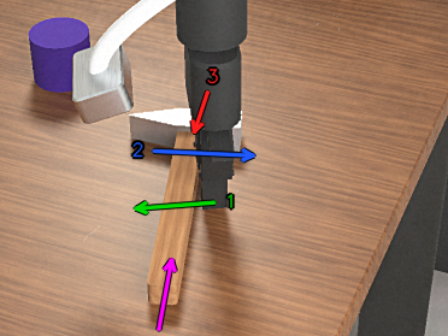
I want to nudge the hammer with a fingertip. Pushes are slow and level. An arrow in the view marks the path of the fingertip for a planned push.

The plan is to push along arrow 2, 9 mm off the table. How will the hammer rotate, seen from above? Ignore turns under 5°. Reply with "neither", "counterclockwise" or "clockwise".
counterclockwise
